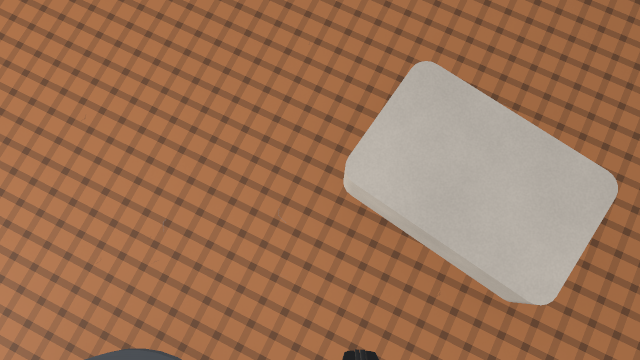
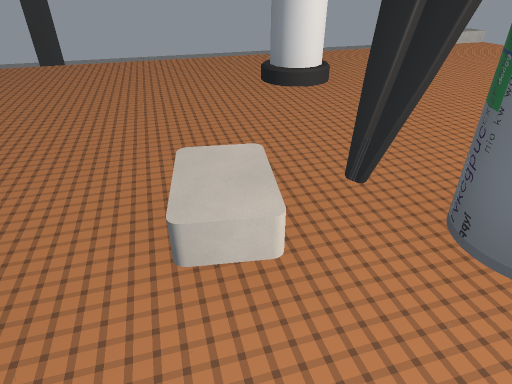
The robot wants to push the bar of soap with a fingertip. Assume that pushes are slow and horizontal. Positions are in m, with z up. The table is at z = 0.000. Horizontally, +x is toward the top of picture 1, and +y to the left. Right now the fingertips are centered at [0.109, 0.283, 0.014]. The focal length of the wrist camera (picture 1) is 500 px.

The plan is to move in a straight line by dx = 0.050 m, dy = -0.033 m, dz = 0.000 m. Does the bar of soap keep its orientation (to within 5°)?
Yes.
